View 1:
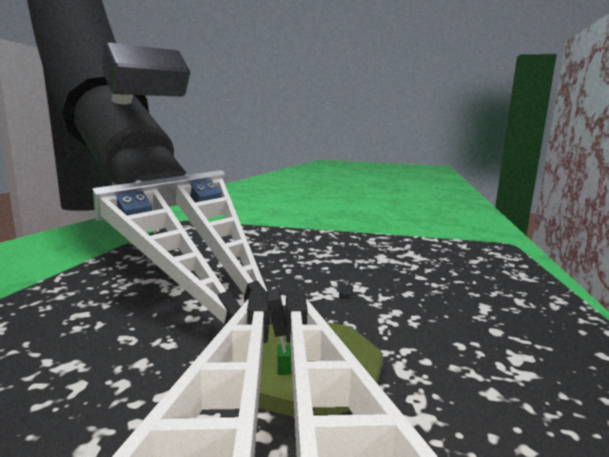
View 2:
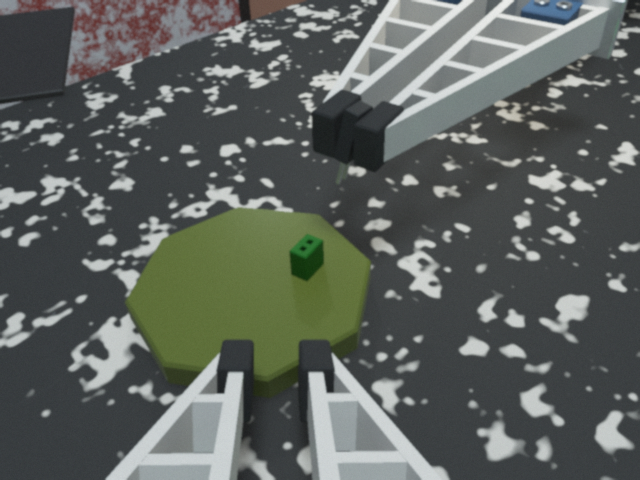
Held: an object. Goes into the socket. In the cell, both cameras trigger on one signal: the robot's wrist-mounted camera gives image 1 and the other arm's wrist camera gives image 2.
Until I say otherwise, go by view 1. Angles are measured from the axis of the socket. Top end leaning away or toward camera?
toward
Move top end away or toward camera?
away
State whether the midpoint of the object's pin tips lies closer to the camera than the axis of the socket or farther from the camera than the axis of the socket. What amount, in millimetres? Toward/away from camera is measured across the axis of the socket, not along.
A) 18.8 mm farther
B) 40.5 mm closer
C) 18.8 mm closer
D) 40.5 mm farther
C
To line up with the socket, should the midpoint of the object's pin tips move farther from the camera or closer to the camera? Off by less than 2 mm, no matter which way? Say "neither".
farther
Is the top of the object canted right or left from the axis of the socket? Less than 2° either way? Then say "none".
left
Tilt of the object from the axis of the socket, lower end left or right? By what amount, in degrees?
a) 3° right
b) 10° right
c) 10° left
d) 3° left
b
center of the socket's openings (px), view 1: x=284, y=349
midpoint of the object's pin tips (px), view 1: x=284, y=348
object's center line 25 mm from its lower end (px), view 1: x=273, y=293
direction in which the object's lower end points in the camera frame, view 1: [0.14, 0.93, 0.35]
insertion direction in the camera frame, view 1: [-0.03, 0.97, 0.23]
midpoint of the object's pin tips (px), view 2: x=341, y=180
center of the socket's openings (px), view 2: x=306, y=244
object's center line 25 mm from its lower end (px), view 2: x=359, y=107
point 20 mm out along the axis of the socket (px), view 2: x=302, y=190
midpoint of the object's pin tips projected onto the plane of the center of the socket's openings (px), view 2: x=341, y=211
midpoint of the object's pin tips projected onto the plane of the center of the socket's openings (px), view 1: x=284, y=375
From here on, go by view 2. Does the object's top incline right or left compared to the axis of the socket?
right
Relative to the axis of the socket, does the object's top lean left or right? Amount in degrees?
right, 12°
